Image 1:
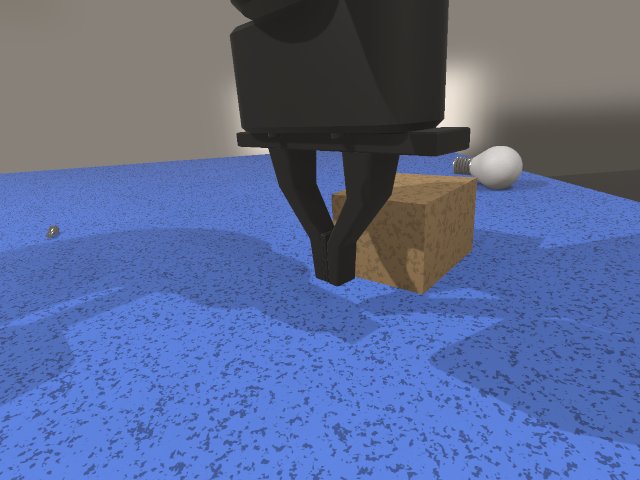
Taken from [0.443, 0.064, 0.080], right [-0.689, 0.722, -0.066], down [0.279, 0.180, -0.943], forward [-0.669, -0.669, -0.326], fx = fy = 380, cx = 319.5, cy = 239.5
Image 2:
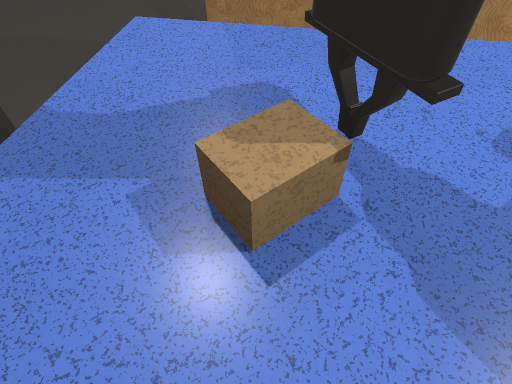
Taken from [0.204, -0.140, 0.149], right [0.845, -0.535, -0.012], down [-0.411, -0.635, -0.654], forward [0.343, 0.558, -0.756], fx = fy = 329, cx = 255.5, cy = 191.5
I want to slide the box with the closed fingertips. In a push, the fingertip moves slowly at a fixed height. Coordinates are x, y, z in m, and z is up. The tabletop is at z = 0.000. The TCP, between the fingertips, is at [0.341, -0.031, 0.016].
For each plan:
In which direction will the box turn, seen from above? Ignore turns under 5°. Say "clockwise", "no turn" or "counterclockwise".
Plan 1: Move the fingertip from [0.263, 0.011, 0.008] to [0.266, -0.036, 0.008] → counterclockwise
